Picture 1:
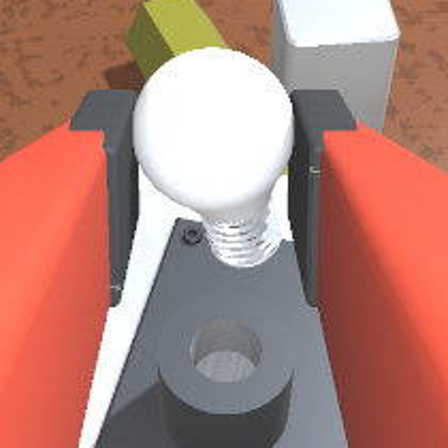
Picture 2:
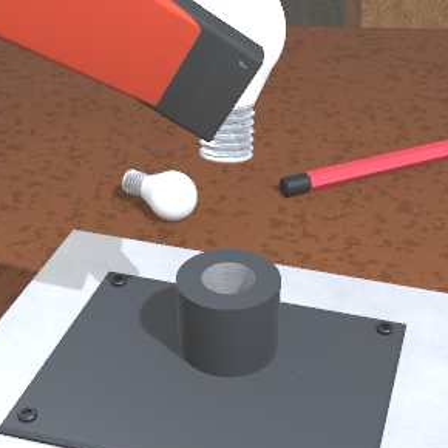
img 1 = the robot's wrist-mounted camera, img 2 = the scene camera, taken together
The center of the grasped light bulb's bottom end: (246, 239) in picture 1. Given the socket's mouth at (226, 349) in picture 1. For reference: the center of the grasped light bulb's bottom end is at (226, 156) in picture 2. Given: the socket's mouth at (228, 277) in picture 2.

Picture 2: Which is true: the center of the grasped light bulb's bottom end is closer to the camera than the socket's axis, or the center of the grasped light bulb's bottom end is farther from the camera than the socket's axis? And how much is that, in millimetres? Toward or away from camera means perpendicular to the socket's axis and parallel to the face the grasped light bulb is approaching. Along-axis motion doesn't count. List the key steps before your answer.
Picture 2: leading end at (226, 156), socket at (228, 277)
Picture 1: leading end at (246, 239), socket at (226, 349)
Let g be the gap along the axis, d the offset away from picture 2's camera, and s the offset to the right in picture 2
s ≈ -0.3 mm
In picture 2 it looks 26.6 mm out along the axis: 0.81 g + 0.58 d = 26.6
In picture 1 it looks 3.0 mm across the axis (right is positive): -1.0 d - 0.07 s = 3.0
Solving: g = 35.0 mm, d = -3.0 mm
Final answer: 3.0 mm closer

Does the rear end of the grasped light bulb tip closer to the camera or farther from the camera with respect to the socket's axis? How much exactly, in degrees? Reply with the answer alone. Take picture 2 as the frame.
12° farther

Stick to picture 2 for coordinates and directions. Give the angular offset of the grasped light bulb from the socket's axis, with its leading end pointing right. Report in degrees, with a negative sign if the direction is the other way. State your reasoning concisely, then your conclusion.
Leading end at (226, 156)
20 mm back along its center line: (227, 60)
If it were straight, that would be at (225, 66)
The difference has a component of 2.6 px right
At about 4.86 px/mm, that's 2.6 / 4.86 = 0.5 mm
Its rear end leans asin(0.5 / 20) = 1° that way, so its leading end points left
Final answer: -1
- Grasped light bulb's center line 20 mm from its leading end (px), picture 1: (221, 158)
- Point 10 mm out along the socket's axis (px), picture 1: (226, 321)
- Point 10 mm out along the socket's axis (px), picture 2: (228, 244)
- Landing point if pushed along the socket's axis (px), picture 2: (227, 284)
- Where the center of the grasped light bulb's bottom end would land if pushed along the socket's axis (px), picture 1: (241, 350)
